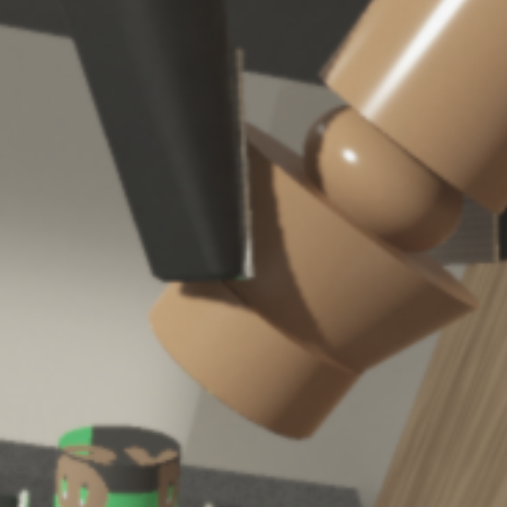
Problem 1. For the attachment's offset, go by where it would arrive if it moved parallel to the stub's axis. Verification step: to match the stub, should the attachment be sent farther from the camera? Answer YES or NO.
NO

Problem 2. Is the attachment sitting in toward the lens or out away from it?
out

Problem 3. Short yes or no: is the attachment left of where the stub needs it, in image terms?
No

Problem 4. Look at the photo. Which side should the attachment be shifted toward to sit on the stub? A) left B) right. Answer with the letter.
A

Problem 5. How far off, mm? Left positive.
-12.5 mm

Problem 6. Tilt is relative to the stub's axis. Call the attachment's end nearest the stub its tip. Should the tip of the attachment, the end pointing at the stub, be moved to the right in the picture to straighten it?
Yes

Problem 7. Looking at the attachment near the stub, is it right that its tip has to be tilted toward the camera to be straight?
Yes

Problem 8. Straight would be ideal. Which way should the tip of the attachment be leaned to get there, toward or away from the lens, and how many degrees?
Toward the lens, 4°
